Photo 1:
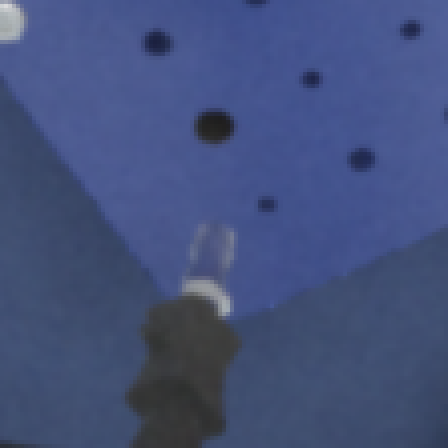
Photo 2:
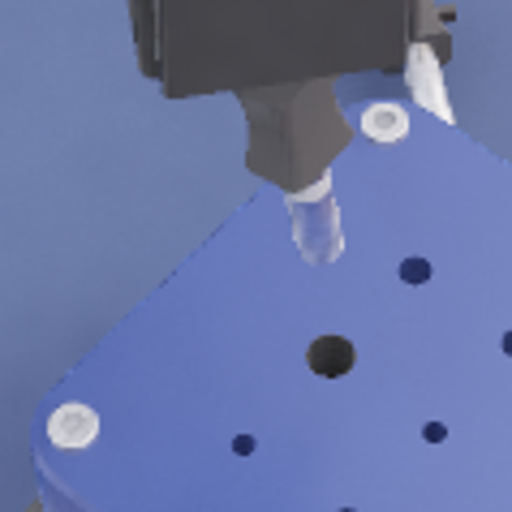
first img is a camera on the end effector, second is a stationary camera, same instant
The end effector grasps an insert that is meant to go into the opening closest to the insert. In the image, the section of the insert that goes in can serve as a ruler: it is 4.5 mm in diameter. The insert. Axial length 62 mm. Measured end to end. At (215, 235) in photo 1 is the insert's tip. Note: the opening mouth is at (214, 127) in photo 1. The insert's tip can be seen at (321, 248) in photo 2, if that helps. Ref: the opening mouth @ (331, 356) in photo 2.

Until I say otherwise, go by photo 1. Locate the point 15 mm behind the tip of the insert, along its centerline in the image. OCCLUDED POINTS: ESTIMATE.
(194, 330)
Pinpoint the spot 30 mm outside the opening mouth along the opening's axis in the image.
(211, 272)
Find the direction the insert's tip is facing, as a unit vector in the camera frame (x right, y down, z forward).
[0.15, -0.49, 0.86]
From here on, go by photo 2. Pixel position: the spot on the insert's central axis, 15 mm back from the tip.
(299, 147)
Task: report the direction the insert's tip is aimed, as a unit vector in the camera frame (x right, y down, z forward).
[0.17, 0.62, 0.76]
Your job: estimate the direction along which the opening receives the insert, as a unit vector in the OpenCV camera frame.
[0.04, 0.55, 0.83]
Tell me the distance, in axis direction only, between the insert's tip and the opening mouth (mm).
21.6
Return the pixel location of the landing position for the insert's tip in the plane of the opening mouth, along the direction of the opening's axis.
(321, 361)
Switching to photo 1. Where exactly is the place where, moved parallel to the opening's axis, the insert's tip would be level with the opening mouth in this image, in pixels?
(216, 135)
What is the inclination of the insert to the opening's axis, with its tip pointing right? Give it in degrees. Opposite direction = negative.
7.6
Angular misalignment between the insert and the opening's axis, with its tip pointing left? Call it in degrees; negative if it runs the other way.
-7.6
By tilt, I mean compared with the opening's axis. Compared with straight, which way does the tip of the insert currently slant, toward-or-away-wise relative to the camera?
Toward the camera
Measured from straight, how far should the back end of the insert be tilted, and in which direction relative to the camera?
5.6°, toward the camera
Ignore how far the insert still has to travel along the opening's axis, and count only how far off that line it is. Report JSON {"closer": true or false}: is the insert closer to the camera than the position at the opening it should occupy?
{"closer": false}
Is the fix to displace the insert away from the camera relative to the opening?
No
